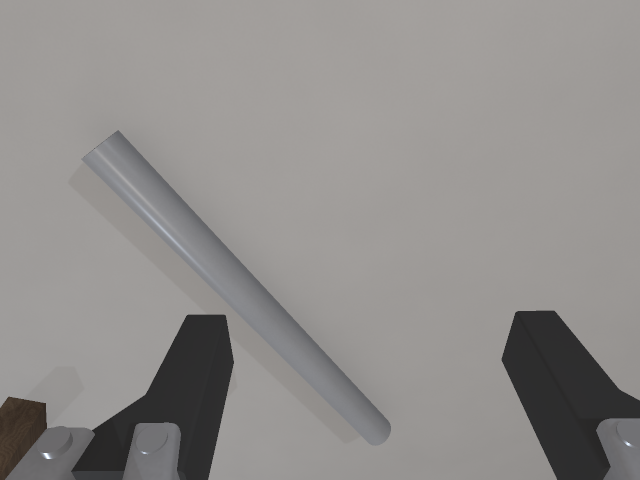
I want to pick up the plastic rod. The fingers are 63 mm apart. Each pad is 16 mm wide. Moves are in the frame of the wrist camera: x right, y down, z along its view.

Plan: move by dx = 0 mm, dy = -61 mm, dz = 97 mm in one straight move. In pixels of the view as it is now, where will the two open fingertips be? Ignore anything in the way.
[274, 155] and [414, 153]

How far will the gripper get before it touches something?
About 95 mm

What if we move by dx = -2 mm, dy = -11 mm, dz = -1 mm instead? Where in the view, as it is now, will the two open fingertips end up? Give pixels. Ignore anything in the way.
[221, 291] and [502, 288]

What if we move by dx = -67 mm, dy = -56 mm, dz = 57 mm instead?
[78, 147] and [253, 144]

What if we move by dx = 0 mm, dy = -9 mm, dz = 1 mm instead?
[231, 300] and [505, 297]

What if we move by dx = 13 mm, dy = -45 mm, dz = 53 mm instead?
[297, 175] and [478, 173]

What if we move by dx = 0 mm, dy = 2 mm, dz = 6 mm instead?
[235, 343] and [497, 341]

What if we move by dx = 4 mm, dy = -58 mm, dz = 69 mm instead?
[276, 148] and [440, 146]
